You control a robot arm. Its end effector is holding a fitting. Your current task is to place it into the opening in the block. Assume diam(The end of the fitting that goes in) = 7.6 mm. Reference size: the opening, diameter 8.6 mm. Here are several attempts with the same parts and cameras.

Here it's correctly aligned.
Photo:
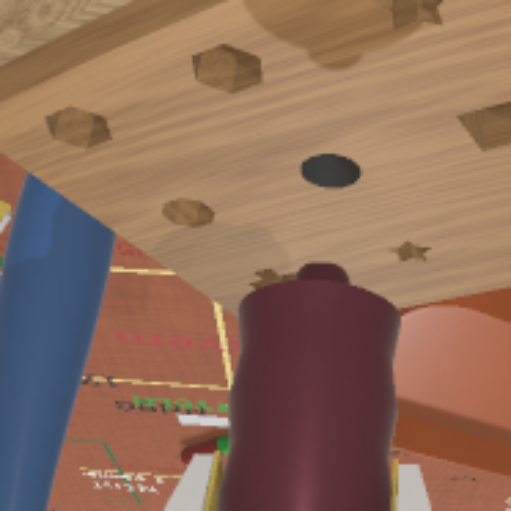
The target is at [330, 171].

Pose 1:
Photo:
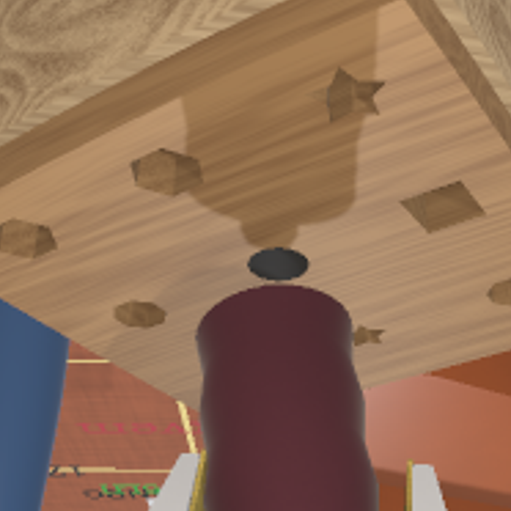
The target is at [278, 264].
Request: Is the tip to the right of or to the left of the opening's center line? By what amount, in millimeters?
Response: 1.0 mm left
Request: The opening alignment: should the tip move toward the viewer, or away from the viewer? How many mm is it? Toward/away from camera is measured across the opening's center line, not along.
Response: 1.3 mm toward
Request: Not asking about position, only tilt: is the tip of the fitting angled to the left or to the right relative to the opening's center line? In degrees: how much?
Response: 4.7° left
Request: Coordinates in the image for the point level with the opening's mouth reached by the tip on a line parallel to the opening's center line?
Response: [271, 269]

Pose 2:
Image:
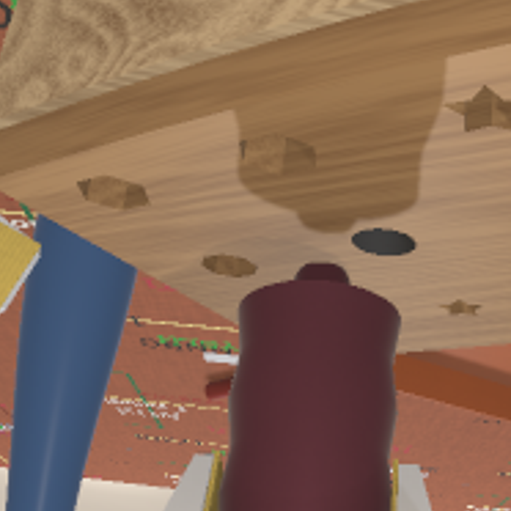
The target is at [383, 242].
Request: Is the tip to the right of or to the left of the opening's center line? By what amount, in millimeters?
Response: 7.6 mm left
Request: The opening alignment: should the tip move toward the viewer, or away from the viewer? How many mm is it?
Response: 2.7 mm toward
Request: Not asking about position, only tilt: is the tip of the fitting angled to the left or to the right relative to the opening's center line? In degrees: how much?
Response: 2.1° left
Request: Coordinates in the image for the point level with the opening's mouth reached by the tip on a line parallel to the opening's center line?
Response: [326, 244]

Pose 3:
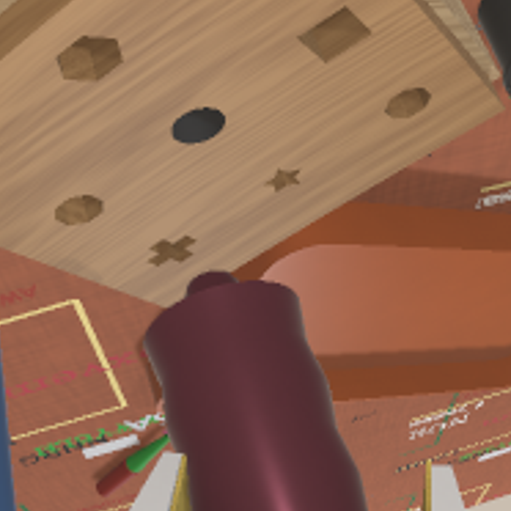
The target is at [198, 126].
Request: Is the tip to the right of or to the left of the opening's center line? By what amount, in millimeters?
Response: 5.1 mm left
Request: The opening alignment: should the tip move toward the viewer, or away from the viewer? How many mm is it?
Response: 5.4 mm away
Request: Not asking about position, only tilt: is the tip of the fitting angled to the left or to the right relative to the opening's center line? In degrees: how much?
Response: 0.1° right
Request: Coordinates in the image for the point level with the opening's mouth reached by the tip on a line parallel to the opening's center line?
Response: [159, 115]

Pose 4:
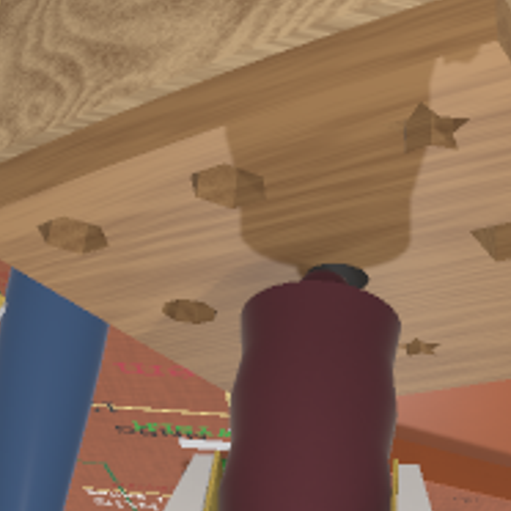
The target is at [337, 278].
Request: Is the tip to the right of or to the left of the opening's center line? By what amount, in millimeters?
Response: 1.7 mm left
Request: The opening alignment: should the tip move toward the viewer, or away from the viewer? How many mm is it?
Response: 0.8 mm toward
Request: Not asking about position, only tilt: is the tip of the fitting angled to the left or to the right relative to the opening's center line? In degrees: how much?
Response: 0.6° right
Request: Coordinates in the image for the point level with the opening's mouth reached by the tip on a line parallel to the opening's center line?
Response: [324, 280]

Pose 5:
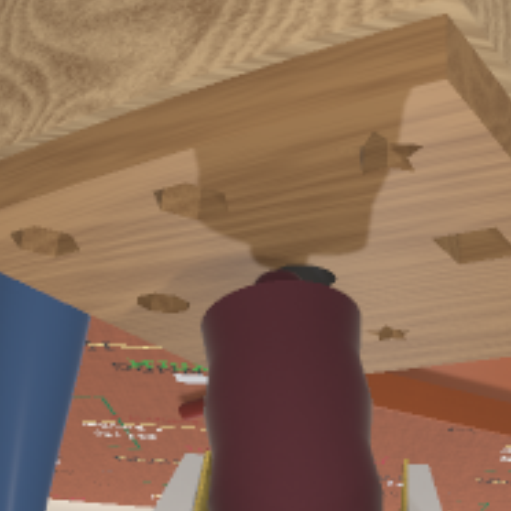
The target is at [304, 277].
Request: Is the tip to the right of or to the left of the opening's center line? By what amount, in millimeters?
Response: 3.6 mm left
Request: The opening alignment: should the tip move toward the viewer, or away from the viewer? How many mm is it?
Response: 1.2 mm away
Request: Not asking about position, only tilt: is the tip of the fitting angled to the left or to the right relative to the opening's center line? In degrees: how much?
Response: 7.8° left
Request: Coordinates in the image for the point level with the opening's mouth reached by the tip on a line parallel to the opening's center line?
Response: [279, 271]

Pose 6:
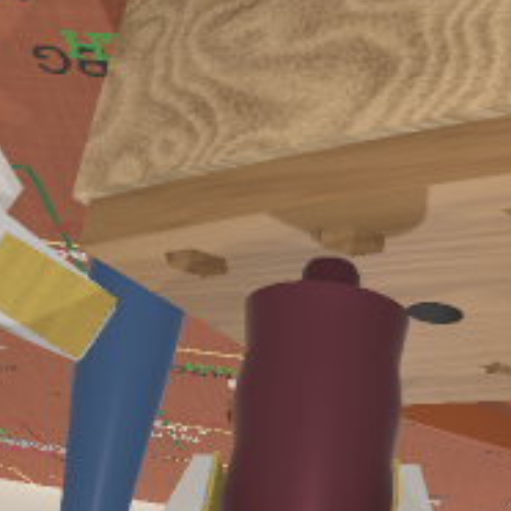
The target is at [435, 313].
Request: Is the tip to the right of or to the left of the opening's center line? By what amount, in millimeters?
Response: 15.0 mm left
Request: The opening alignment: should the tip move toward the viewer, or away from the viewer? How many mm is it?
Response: 18.1 mm away
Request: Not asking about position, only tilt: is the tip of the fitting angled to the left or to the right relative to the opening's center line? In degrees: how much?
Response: 2.0° left
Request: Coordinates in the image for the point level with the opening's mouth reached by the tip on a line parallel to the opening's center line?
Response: [334, 249]
